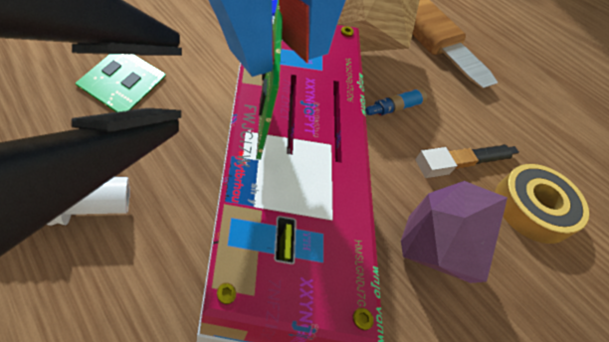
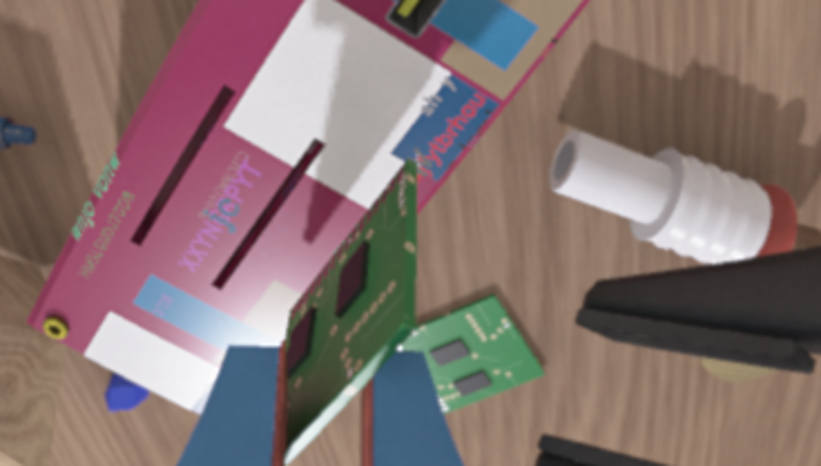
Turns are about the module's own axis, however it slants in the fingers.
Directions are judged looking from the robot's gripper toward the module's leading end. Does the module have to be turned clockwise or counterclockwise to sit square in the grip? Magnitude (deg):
counterclockwise, 29°
